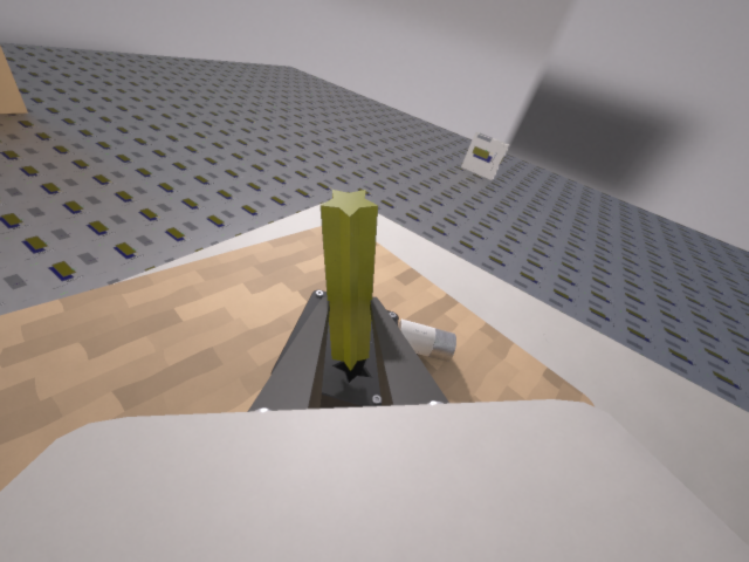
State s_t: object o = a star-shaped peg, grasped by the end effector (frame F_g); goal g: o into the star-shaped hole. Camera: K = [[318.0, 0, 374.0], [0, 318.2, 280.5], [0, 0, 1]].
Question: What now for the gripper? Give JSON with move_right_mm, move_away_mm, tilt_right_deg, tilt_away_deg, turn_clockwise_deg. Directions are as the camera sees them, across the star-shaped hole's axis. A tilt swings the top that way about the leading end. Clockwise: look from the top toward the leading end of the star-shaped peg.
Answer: {"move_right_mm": 4.1, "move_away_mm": 0.3, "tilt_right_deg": 10, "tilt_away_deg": 5, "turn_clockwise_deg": 15}
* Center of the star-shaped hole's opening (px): (353, 366)
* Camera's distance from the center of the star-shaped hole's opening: 20.2 cm
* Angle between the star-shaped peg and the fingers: 67°
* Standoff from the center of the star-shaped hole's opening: 10.9 mm
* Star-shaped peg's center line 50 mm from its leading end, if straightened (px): (369, 292)
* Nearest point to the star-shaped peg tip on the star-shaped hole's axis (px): (357, 355)
